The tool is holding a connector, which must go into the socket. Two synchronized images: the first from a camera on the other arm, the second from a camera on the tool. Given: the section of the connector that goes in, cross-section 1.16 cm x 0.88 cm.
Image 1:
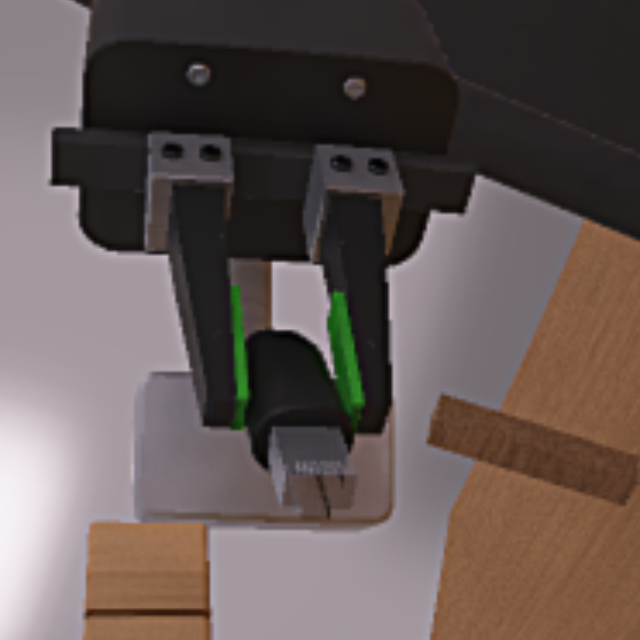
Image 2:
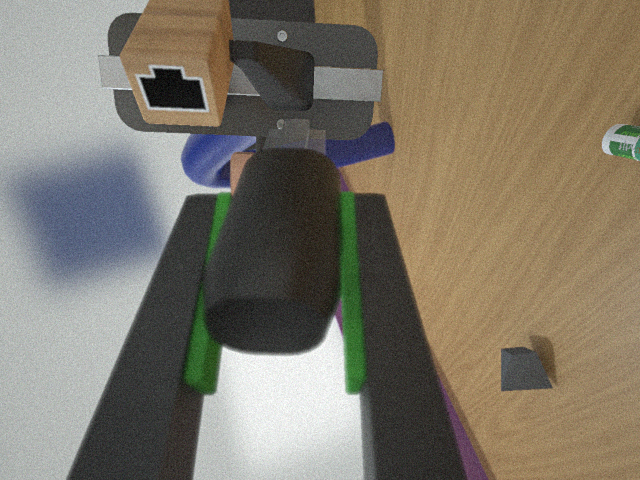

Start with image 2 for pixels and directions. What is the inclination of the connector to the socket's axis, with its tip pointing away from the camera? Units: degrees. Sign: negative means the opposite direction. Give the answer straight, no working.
13

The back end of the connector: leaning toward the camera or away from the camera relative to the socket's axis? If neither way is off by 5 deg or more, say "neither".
toward

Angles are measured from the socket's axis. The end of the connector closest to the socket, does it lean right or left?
It leans right.

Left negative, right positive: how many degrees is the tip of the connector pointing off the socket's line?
7°

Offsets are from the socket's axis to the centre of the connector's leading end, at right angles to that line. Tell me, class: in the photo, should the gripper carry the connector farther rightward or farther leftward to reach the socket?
It should carry it farther leftward.

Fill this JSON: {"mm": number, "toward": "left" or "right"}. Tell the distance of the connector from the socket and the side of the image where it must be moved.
{"mm": 27.0, "toward": "left"}

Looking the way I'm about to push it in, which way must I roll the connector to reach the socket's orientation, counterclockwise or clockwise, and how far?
Clockwise, 3°.
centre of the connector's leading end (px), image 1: [319, 492]
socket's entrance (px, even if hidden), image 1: [148, 556]
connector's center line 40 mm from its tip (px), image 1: [280, 373]
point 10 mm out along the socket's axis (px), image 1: [148, 506]
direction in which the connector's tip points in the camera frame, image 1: [0.05, 0.49, -0.87]
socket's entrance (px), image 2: [174, 93]
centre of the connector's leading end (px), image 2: [298, 143]
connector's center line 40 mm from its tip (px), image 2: [274, 281]
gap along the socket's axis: 9.7 mm
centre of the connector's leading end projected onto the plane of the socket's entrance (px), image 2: [299, 114]
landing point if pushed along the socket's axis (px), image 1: [325, 540]

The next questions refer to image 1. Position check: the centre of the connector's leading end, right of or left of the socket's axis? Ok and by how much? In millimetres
right, 27.2 mm

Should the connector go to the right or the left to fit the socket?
It should go to the left.
